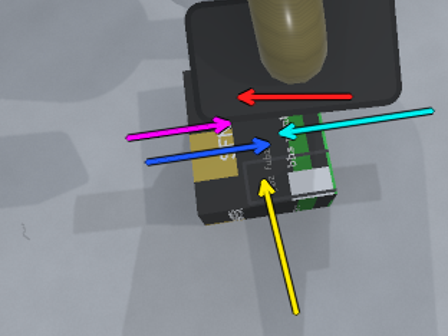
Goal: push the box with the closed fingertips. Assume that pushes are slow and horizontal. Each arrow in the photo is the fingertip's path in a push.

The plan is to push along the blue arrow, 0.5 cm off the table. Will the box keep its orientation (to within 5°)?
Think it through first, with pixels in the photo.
The push goes from (147, 162) to (267, 144).
In the photo, it goes mostly right.
The center of mass is at (257, 139). Projected to the push's height, it's at (257, 145).
The push's line passes through the center of mass.
Pushing right, through the center of mass, slides it with almost no turn.
Answer: Yes.
